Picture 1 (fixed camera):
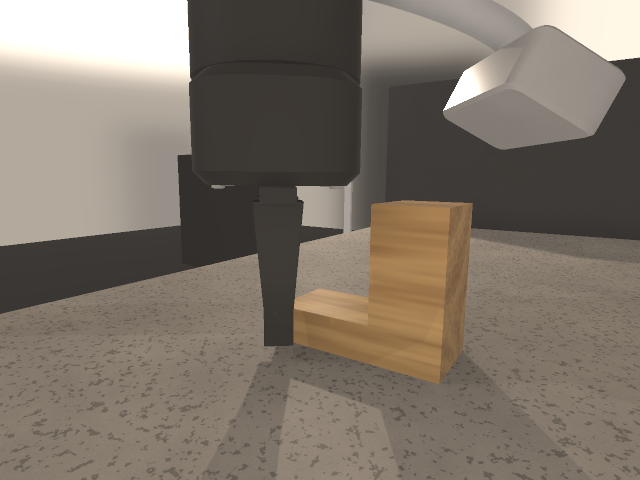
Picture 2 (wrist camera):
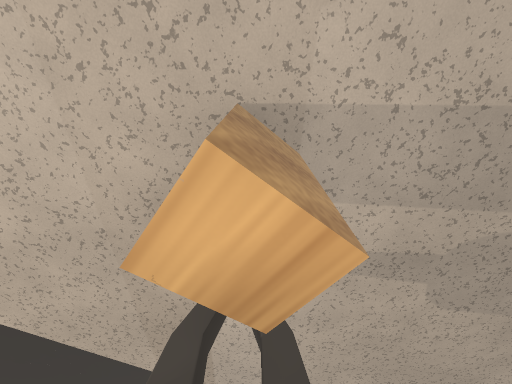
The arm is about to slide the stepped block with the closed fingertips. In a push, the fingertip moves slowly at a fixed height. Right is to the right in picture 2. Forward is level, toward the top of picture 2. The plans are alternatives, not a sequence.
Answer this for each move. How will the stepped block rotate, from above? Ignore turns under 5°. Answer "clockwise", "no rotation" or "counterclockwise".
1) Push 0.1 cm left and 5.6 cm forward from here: clockwise
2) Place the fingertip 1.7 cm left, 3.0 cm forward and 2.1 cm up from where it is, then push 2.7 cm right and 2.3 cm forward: counterclockwise
